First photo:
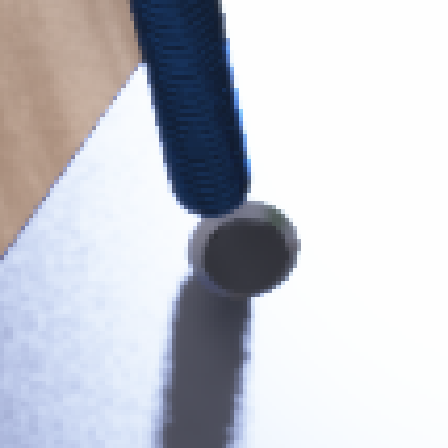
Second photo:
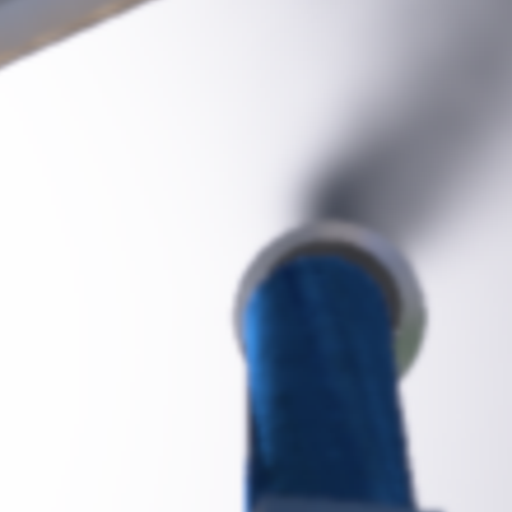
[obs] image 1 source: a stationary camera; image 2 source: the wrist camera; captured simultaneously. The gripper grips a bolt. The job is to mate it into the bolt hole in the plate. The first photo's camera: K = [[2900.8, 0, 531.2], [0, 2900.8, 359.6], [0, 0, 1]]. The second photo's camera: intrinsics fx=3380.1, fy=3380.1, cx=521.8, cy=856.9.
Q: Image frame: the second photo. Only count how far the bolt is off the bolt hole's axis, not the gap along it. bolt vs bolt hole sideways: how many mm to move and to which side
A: 1 mm, right
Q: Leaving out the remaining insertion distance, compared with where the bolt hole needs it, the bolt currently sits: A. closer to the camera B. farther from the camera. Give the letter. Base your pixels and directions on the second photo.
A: A
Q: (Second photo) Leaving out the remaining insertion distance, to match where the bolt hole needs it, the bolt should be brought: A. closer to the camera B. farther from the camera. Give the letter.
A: B
